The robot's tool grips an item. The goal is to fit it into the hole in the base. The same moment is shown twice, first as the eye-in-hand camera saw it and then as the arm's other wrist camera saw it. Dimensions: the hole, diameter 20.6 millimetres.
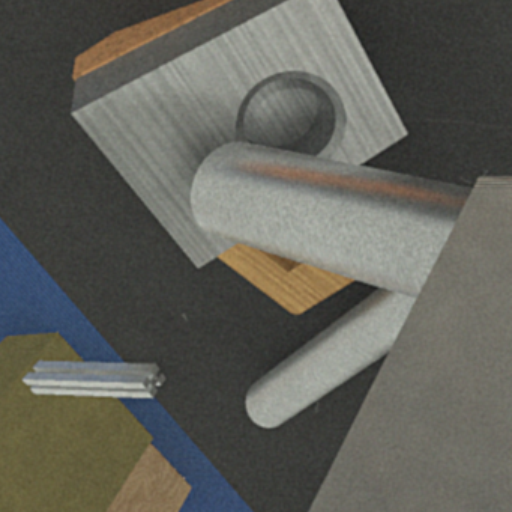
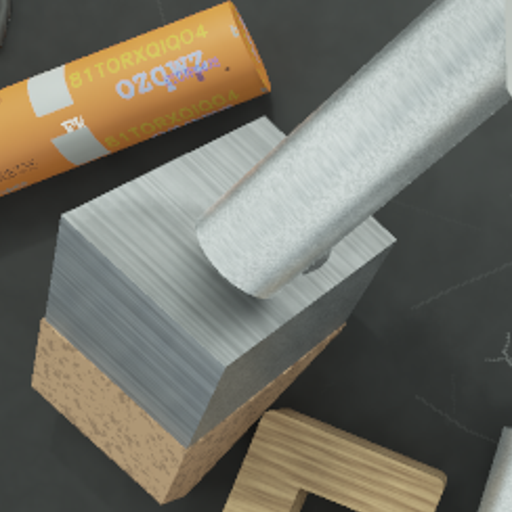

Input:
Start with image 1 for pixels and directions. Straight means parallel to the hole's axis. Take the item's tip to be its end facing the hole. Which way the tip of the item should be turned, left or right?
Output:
It should be turned to the right.
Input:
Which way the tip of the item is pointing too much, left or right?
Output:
It points too much to the left.
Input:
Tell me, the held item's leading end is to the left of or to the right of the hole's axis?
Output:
Left
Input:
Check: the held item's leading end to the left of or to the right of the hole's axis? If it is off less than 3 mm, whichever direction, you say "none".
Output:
Left
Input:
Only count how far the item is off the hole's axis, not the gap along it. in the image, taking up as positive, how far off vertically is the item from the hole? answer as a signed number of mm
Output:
-10 mm
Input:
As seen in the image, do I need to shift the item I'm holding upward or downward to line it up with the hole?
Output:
upward
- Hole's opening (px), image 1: (293, 124)
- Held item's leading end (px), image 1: (234, 189)
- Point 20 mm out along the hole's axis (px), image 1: (318, 148)
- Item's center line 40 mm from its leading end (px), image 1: (381, 227)
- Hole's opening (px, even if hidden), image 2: (277, 228)
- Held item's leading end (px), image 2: (239, 255)
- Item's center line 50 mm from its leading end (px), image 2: (429, 89)
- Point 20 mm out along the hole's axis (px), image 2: (306, 166)
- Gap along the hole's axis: 7 mm
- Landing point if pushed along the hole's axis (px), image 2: (230, 277)
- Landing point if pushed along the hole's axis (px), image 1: (229, 178)
